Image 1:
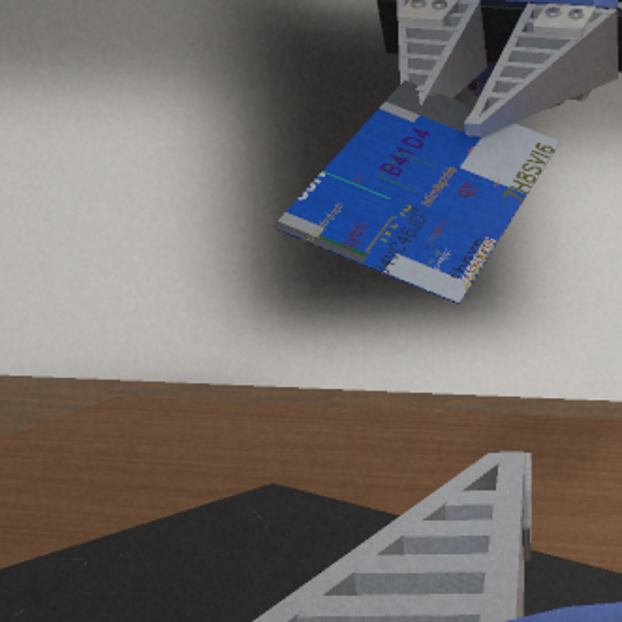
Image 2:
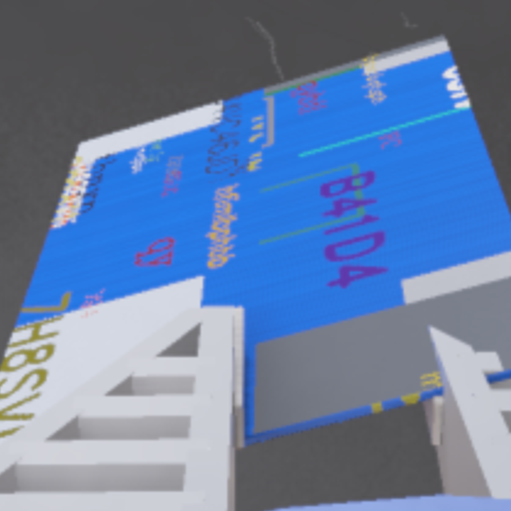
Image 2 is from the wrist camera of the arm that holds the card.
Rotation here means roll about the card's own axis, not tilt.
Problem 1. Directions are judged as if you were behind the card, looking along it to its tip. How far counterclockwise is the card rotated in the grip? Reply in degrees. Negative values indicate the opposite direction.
17
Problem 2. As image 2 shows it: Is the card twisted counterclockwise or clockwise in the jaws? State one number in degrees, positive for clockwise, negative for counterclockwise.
-17
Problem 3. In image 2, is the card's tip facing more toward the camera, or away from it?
Away
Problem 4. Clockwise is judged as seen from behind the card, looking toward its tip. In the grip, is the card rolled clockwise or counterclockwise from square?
Counterclockwise
